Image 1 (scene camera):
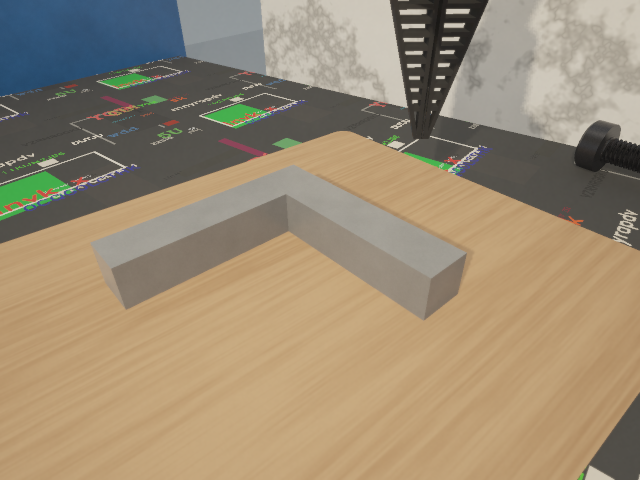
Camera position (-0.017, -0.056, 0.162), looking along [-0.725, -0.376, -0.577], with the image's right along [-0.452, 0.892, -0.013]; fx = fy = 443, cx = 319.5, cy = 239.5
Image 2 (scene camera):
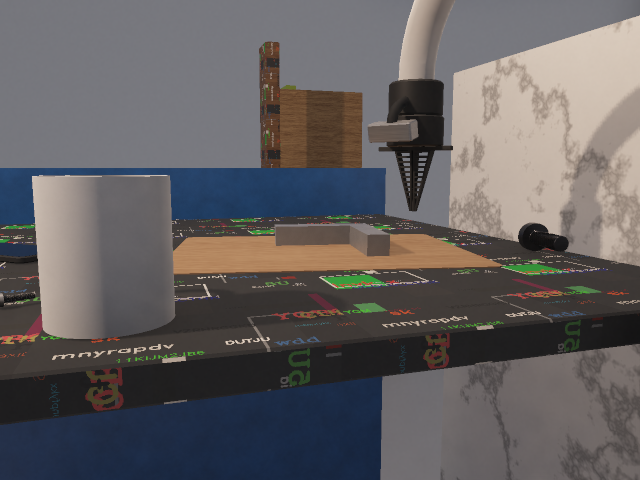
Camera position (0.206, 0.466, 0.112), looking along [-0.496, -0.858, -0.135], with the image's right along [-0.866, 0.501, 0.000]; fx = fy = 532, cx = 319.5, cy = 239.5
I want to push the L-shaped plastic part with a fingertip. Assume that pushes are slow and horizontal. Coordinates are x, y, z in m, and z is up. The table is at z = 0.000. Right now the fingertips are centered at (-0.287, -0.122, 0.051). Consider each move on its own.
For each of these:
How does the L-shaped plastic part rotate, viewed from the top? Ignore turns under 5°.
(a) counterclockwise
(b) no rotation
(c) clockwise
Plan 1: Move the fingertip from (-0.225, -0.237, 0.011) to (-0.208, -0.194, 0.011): b
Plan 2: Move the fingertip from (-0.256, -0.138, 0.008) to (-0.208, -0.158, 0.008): c
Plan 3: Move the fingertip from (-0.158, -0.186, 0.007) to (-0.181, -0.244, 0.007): c
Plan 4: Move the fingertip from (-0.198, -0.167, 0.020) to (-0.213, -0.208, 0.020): b
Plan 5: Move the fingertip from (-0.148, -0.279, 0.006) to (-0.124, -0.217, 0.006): a
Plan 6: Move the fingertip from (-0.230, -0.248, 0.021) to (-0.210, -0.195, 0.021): b
